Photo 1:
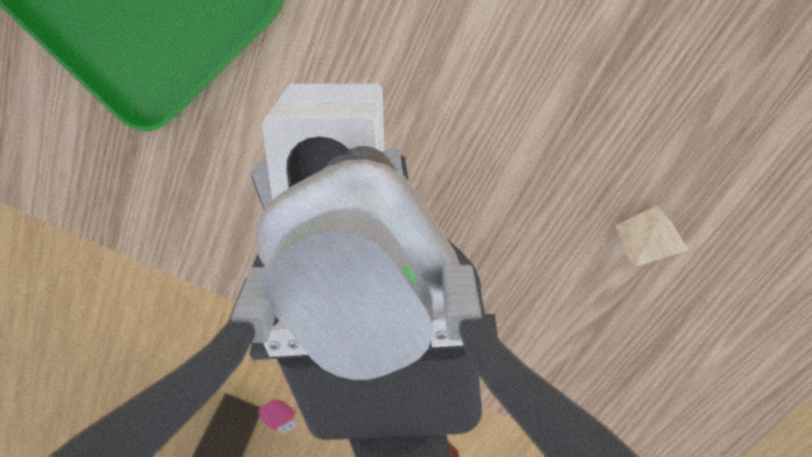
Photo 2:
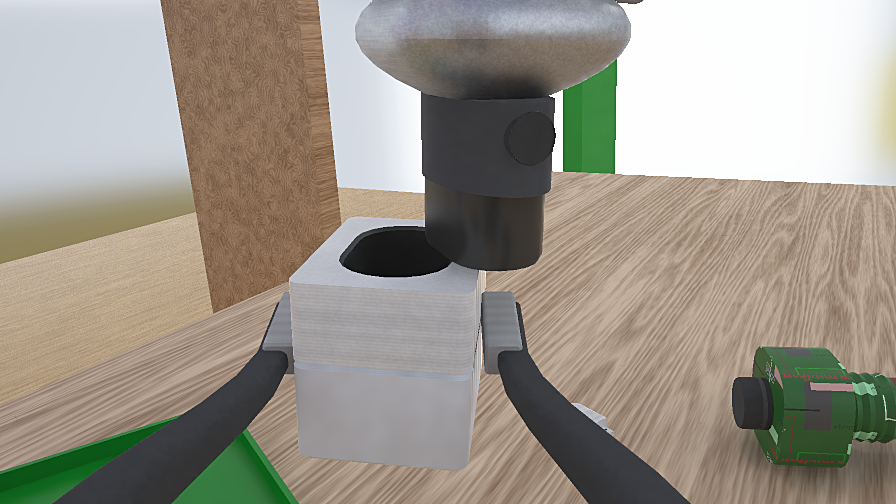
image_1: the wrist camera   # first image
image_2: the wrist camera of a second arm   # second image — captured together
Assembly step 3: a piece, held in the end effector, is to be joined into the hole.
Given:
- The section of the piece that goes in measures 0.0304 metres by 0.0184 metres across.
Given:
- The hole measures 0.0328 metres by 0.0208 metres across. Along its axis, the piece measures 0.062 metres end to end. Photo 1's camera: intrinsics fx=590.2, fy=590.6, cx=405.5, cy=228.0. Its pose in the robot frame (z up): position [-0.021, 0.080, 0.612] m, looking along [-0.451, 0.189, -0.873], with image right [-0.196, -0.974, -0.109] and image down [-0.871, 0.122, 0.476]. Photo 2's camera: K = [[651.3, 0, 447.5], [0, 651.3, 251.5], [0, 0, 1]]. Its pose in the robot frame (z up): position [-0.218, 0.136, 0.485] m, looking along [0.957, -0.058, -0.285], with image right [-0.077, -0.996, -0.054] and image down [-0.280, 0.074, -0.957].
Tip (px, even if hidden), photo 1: x=375, y=187
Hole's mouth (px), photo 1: x=323, y=188
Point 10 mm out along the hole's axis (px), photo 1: x=318, y=202
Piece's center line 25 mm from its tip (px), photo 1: x=366, y=227
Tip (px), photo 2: x=480, y=248
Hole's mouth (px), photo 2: x=401, y=248
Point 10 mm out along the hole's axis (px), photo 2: x=401, y=201
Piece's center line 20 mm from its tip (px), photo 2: x=482, y=150
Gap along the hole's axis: 0.8 mm
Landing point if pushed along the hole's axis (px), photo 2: x=480, y=252
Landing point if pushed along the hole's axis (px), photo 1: x=375, y=186

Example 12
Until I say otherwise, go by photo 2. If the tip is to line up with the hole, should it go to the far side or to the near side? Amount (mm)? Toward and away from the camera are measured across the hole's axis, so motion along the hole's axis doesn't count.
1.3 mm to the far side

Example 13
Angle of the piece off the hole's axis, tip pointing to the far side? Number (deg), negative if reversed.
-1

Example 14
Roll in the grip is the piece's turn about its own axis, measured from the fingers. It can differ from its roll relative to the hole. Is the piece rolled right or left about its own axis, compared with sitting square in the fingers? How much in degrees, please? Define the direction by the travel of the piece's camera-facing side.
30 degrees right

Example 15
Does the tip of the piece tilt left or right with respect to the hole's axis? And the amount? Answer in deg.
1 degree right

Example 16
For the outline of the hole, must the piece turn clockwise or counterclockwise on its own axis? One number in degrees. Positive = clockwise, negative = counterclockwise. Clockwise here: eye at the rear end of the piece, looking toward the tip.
30

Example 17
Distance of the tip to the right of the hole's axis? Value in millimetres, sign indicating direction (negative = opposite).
16.3

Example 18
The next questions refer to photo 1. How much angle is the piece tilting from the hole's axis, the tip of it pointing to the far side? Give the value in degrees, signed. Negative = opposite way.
0

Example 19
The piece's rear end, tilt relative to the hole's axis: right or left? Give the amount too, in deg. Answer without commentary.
1 degree left

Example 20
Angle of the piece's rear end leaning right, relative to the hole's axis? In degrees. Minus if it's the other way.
-1
